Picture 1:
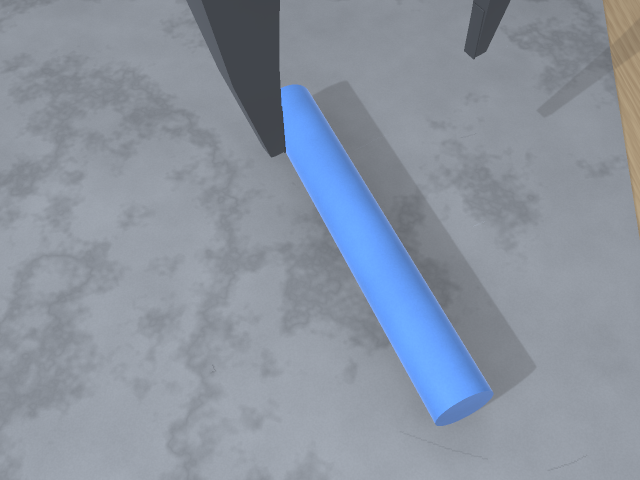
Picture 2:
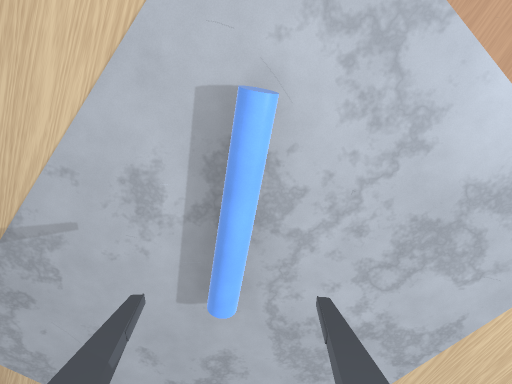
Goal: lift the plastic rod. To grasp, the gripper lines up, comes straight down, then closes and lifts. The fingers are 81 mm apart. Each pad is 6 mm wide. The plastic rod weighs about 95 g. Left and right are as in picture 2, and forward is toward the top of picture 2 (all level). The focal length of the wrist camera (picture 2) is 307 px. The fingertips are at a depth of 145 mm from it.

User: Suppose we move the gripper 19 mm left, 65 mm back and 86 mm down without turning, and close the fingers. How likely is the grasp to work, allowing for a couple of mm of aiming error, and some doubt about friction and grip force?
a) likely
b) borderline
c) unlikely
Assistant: c

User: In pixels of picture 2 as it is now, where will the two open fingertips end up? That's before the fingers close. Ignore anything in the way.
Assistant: (167, 283) and (267, 284)

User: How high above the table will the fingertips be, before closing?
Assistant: 24 mm

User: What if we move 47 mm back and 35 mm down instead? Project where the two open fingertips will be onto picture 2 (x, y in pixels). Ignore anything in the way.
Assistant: (174, 315) and (300, 316)
